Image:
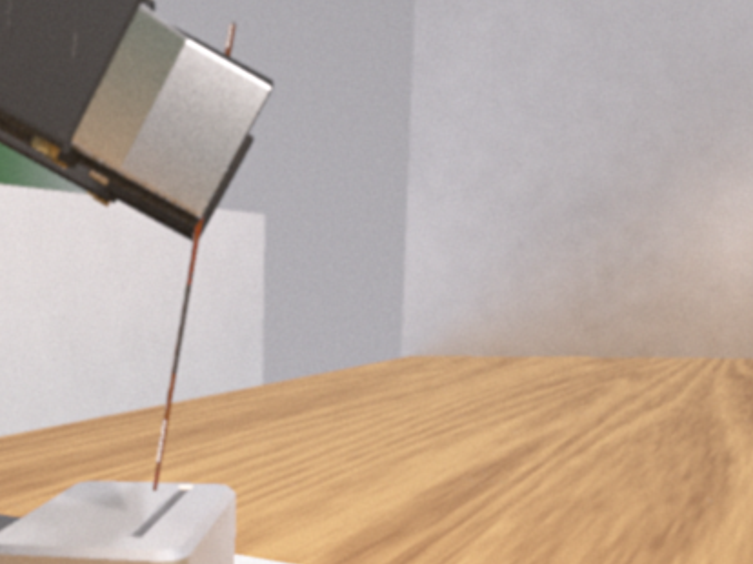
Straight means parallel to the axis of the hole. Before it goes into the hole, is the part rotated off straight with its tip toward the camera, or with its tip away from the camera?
It's rotated with its tip away from the camera.
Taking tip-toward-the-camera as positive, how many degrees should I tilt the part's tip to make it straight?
13 degrees
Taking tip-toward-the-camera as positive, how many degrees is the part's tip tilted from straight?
-13 degrees
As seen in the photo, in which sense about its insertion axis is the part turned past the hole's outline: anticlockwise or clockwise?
anticlockwise
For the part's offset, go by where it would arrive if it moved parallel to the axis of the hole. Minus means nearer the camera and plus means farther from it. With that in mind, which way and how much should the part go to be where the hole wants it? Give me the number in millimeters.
-16 mm
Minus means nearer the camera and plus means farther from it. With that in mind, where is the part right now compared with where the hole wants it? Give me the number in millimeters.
+16 mm
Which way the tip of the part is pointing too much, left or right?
It points too much to the left.
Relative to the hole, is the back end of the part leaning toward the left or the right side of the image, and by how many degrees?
Toward the right side, 9 degrees
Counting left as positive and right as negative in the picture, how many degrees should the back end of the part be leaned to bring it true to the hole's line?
9°
